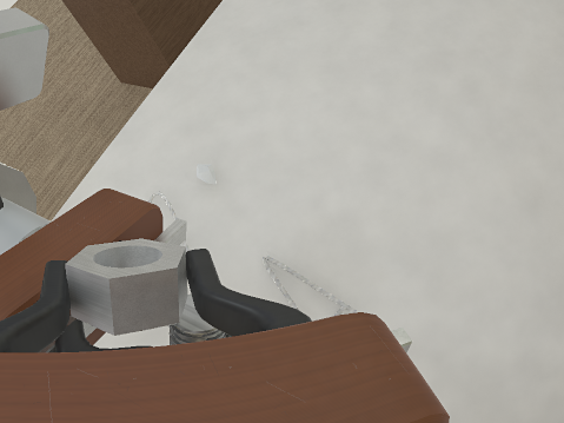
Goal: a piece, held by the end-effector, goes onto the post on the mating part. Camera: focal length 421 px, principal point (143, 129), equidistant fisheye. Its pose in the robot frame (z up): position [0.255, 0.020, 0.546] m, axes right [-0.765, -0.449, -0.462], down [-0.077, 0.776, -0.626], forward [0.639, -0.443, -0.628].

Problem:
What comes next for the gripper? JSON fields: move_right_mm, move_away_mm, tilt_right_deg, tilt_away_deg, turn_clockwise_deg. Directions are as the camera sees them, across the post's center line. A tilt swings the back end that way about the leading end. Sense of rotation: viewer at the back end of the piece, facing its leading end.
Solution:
{"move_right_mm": 21.1, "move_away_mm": 5.8, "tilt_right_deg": 1, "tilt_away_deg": -19, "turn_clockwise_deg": 0}

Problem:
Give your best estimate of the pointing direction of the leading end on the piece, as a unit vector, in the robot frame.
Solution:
[-0.11, 0.74, -0.67]

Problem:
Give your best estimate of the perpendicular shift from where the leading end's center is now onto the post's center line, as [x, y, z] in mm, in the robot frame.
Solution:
[-13.1, -13.7, -10.9]

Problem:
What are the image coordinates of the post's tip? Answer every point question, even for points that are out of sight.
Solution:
(198, 311)

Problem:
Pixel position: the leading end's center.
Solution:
(131, 307)

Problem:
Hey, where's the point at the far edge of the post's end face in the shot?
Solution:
(196, 293)

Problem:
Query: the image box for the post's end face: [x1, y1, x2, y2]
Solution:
[171, 293, 226, 331]

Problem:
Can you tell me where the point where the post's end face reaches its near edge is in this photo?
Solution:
(201, 331)

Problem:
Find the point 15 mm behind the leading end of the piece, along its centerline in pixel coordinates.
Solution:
(128, 262)

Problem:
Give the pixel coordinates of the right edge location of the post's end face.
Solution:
(226, 309)

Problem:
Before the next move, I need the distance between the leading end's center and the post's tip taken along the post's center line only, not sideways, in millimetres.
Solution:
8.2 mm

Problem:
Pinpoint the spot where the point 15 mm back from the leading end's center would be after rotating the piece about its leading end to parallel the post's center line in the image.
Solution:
(128, 270)

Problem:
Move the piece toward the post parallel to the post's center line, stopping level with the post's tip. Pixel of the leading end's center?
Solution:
(133, 325)
